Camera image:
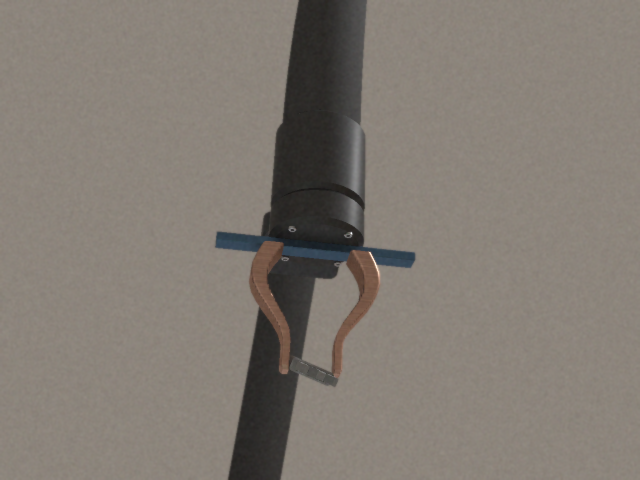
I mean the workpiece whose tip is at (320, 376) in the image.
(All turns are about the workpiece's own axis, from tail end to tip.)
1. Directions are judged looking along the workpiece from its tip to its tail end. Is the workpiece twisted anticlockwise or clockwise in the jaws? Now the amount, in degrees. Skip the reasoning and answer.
Clockwise, 18.2°
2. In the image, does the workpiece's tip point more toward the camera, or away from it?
Toward
